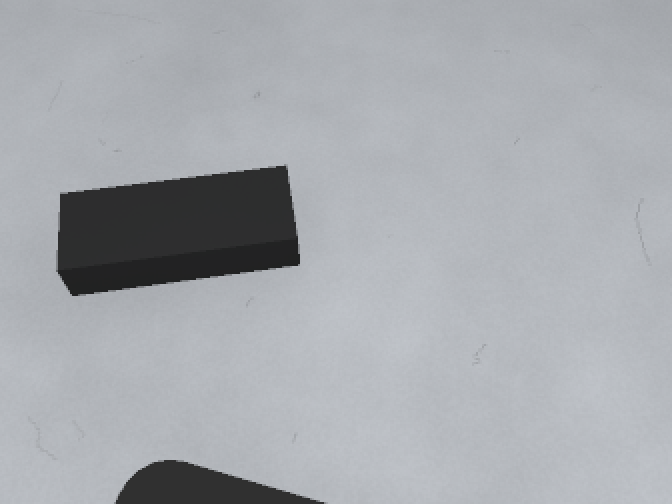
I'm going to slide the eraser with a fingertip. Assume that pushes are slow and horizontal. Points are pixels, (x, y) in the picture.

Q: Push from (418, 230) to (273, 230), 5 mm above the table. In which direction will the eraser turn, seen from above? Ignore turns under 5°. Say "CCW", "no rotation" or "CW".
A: no rotation
